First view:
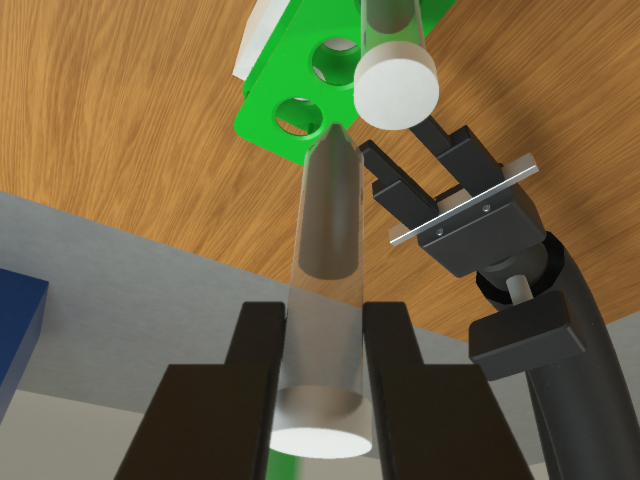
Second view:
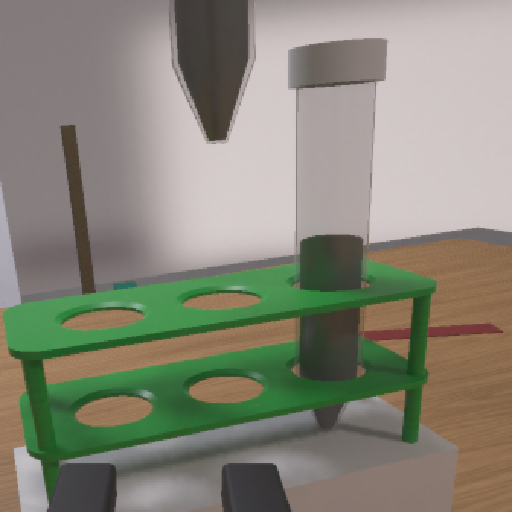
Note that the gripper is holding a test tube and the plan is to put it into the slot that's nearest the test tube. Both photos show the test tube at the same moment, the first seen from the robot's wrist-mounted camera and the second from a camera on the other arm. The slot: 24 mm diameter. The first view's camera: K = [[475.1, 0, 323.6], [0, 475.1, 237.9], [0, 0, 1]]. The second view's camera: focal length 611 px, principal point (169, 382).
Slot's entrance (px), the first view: (338, 64)
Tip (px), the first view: (336, 127)
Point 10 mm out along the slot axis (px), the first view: (337, 77)
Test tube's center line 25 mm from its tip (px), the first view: (333, 172)
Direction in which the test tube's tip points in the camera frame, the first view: [0.06, -0.79, 0.61]
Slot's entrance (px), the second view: (221, 296)
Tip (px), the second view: (217, 143)
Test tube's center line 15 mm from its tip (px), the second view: (214, 83)
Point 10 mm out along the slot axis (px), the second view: (220, 263)
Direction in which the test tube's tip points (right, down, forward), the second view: [0.07, 0.92, 0.38]
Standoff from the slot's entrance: 43.1 mm
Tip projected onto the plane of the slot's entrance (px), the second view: (223, 296)
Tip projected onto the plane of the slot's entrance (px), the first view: (339, 64)

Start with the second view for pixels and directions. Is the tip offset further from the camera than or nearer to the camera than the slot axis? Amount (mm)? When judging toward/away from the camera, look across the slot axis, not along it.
0.2 mm nearer

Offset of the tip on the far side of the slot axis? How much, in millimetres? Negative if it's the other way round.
-0.2

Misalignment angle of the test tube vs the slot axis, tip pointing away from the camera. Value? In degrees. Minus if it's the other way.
-1

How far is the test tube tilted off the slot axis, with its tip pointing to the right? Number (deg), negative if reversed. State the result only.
0
